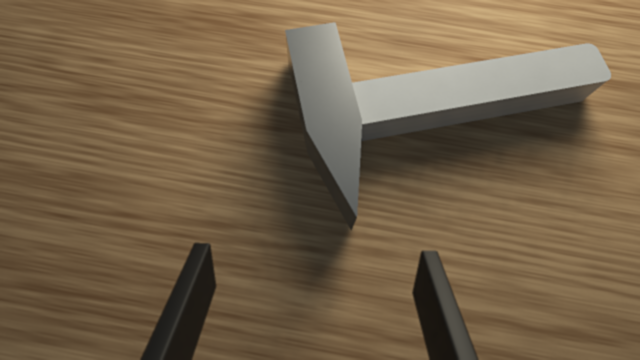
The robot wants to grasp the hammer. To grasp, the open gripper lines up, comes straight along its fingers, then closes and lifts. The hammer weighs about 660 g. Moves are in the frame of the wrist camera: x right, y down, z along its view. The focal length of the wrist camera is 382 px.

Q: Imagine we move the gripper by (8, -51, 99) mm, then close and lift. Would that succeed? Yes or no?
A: Yes
